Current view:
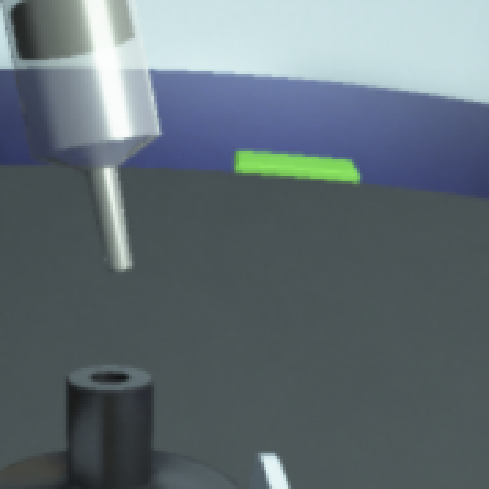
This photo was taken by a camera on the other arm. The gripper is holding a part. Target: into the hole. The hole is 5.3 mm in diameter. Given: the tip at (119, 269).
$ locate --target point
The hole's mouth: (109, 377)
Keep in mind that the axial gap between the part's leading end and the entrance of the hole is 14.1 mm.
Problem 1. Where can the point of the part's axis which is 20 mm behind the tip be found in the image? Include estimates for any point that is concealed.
(89, 113)
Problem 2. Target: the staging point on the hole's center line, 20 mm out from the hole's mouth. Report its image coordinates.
(109, 222)
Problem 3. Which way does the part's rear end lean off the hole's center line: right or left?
Left
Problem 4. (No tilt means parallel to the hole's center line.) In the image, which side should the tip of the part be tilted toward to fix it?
Left
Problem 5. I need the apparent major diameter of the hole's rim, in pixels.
41
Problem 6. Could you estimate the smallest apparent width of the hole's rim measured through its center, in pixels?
12
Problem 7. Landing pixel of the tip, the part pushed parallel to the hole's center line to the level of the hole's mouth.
(119, 376)
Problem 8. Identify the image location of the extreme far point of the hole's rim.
(110, 371)
